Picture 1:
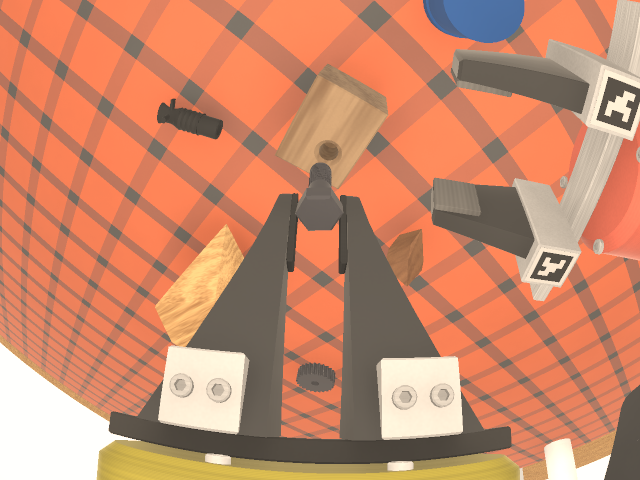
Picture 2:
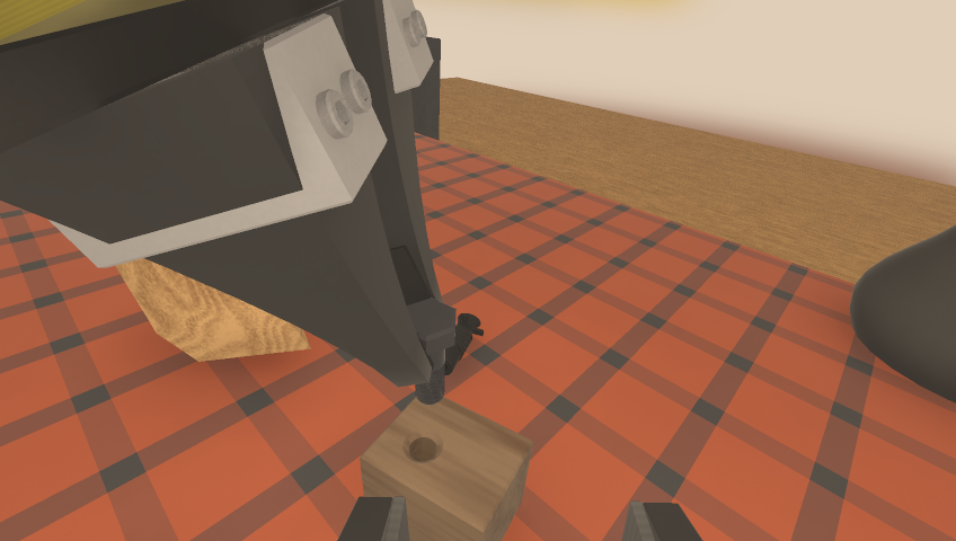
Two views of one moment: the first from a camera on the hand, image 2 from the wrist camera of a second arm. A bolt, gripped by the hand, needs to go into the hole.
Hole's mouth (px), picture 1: [328, 153]
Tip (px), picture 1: [320, 171]
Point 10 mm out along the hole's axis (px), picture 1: [324, 162]
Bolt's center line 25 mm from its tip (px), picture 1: [319, 207]
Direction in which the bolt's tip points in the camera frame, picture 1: [0.02, -0.61, 0.79]
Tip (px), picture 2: [430, 393]
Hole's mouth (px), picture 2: [423, 445]
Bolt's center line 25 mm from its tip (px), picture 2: [429, 328]
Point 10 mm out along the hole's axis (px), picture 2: [423, 422]
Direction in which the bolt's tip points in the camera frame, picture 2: [-0.06, 0.78, 0.62]
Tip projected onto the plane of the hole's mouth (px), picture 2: [429, 445]
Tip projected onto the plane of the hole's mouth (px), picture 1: [328, 149]
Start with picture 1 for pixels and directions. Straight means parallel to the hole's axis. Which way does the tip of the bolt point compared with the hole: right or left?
Left
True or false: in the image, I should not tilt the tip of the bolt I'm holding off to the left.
True
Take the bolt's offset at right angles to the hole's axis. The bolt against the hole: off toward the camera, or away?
toward the camera
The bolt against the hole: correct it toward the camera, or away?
away
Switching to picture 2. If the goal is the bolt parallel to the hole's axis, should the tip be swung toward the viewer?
Yes
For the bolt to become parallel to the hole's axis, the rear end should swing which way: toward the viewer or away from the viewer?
Away
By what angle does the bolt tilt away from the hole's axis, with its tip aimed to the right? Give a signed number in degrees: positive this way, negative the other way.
1
